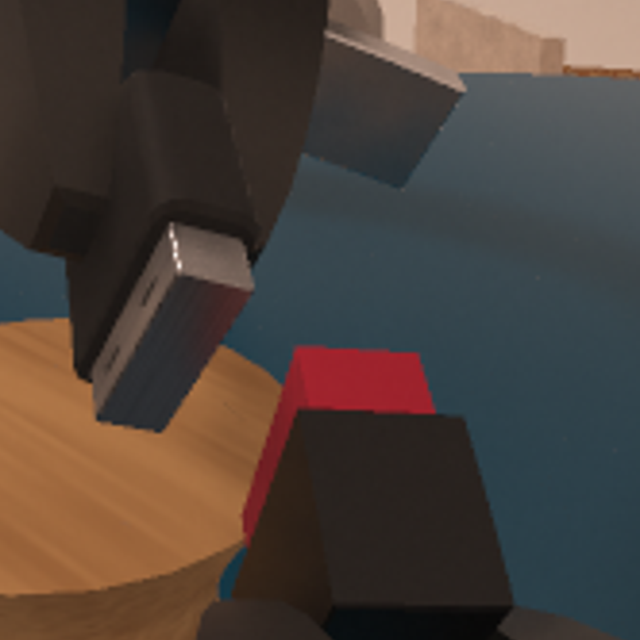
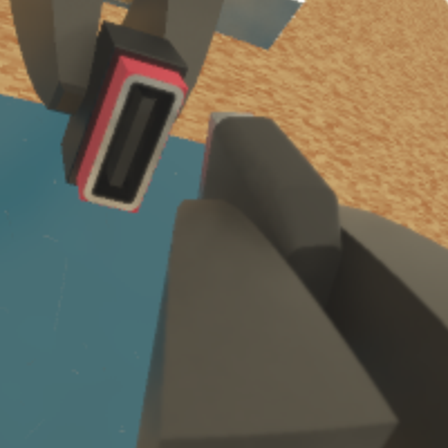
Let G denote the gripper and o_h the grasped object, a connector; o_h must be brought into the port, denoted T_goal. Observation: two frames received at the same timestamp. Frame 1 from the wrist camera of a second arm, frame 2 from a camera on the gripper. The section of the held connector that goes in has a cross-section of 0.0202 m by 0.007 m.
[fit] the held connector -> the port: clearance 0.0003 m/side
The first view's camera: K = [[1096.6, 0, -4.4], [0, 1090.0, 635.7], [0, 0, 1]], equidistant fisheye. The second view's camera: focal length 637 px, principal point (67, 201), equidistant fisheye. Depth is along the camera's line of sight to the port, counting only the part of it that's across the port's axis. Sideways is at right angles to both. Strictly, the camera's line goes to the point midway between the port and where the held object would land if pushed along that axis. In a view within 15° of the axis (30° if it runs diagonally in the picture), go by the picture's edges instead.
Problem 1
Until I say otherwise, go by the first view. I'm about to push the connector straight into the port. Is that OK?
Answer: Not yet. Twist the connector 15° clockwise, as seen from its rear end. Move the connector 12 mm right and 6 mm away from the camera. Then slide it straight in.
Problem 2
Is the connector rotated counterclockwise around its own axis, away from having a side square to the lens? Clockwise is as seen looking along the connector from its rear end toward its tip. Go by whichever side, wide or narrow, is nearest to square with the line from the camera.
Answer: Yes
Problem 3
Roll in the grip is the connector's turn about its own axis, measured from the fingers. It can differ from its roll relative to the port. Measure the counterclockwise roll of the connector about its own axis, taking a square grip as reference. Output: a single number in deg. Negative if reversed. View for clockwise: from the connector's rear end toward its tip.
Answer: 0
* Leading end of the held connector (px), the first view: (170, 359)
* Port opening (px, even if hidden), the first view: (323, 440)
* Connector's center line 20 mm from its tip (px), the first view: (146, 211)
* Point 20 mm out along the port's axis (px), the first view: (286, 279)
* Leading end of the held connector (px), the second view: (222, 171)
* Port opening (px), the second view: (132, 145)
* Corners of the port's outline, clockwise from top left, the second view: (132, 80), (177, 93), (132, 205), (89, 195)
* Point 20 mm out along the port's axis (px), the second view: (155, 211)
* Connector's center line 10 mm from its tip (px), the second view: (241, 204)
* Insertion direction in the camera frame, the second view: [-0.06, -0.51, 0.86]
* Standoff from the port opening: 7 mm
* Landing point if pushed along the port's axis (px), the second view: (211, 153)
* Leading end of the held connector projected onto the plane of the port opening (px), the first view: (178, 418)
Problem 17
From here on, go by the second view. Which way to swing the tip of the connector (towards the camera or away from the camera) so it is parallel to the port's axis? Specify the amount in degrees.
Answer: 1° away
